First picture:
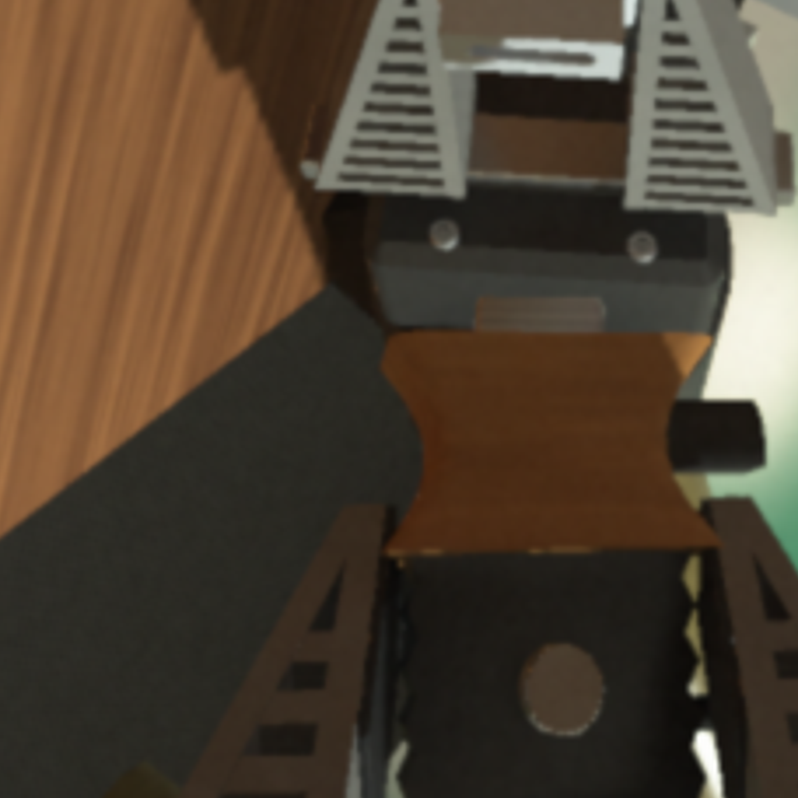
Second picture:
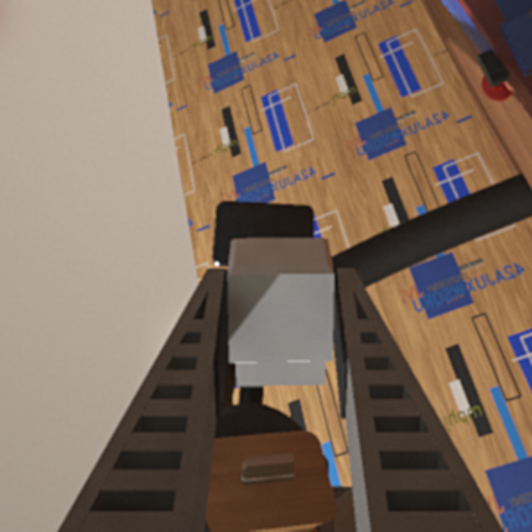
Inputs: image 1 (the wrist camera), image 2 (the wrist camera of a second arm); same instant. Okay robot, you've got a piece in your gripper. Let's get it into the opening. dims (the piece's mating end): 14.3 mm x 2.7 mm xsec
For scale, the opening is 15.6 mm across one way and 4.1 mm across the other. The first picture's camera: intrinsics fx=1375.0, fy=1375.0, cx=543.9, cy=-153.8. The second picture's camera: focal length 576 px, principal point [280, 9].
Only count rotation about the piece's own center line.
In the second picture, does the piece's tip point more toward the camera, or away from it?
Toward
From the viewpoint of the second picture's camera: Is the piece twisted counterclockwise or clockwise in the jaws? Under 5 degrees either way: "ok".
Counterclockwise
